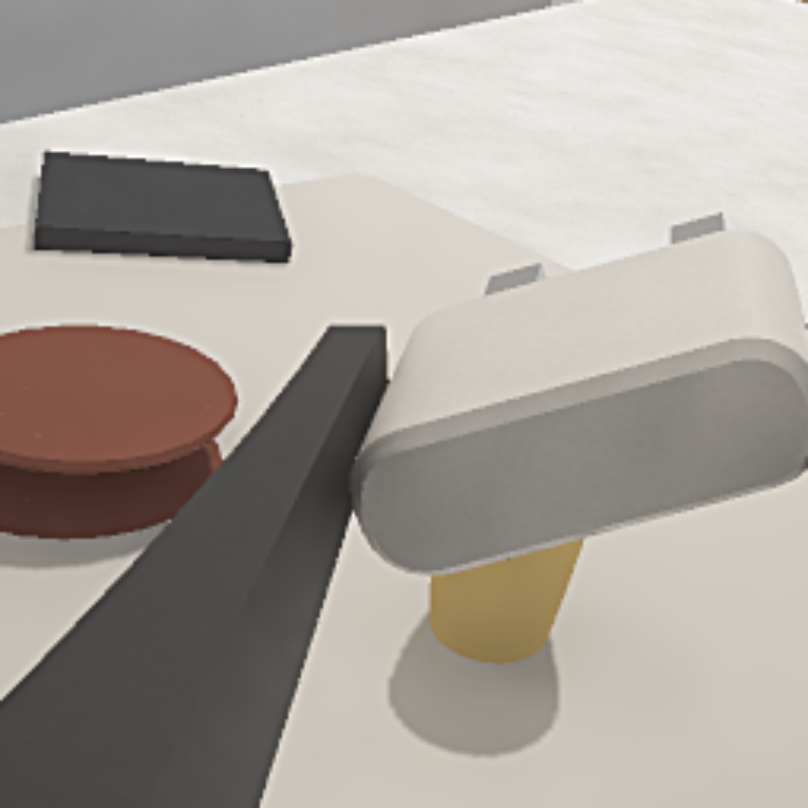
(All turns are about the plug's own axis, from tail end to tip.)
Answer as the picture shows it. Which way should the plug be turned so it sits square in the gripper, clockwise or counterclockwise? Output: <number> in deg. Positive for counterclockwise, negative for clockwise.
-17
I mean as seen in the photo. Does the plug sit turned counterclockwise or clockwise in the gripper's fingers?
counterclockwise
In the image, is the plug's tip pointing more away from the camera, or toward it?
away
